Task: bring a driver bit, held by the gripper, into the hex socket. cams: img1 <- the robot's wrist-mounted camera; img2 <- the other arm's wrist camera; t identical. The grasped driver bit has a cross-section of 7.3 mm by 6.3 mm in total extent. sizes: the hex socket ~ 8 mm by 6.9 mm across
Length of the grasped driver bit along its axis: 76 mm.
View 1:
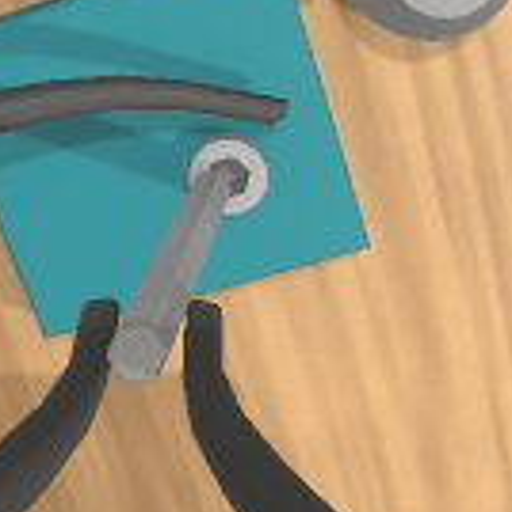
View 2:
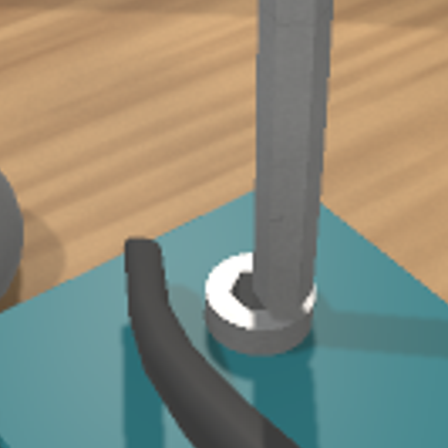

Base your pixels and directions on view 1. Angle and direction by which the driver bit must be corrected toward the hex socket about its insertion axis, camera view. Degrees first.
12° counterclockwise

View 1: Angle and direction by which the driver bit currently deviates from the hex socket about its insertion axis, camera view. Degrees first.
12° clockwise

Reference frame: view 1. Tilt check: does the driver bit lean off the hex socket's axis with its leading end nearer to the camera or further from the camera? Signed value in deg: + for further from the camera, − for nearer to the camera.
5

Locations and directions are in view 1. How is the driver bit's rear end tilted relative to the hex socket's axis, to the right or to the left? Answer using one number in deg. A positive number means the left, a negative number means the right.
5

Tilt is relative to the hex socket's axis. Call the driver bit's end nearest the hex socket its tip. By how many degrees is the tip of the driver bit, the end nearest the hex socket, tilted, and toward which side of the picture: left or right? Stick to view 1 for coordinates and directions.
5° to the right

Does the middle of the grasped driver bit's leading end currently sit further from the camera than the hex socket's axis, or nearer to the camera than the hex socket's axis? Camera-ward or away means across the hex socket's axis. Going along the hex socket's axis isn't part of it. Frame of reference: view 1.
Further

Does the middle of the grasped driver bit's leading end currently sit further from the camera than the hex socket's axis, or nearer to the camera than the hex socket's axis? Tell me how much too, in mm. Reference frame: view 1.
Further, 1.6 mm
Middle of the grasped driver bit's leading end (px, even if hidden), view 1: (211, 189)
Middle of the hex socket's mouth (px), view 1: (228, 177)
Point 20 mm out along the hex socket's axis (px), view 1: (227, 218)
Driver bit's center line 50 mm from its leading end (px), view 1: (169, 282)
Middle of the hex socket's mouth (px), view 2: (260, 290)
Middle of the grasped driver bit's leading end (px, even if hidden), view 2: (282, 292)
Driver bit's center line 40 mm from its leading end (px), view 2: (294, 31)
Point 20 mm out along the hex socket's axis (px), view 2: (271, 162)
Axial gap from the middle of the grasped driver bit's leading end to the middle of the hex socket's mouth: 1.8 mm
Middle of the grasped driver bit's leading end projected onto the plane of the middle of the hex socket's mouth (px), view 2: (281, 302)
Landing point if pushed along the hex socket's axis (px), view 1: (211, 186)

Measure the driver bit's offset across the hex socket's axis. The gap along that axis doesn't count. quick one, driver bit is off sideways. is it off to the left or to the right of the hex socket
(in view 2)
to the right
